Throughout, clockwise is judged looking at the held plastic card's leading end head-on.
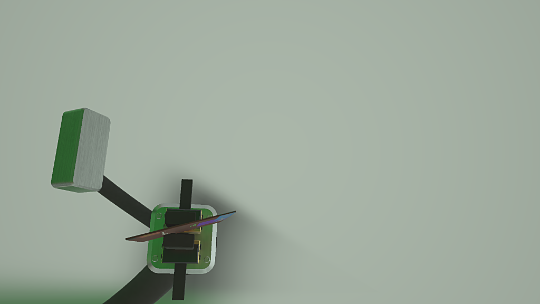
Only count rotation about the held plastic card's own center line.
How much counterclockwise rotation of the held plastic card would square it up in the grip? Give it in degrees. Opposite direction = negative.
-17
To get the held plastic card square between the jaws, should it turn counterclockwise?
No
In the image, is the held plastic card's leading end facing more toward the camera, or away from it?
Toward
